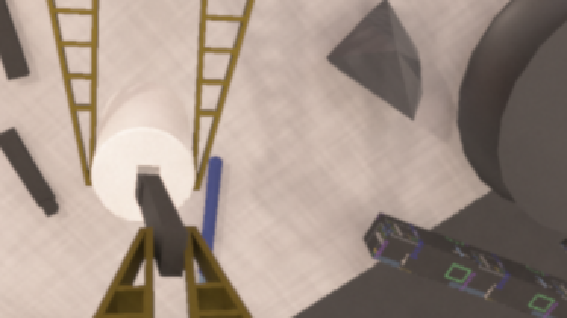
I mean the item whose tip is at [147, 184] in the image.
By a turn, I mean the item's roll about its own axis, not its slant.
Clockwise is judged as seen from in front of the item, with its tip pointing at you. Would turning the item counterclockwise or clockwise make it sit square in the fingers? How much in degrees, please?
Clockwise, 8°
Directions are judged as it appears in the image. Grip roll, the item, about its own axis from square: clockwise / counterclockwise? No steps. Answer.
Clockwise
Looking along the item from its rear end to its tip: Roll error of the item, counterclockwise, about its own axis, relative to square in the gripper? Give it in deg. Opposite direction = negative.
-8
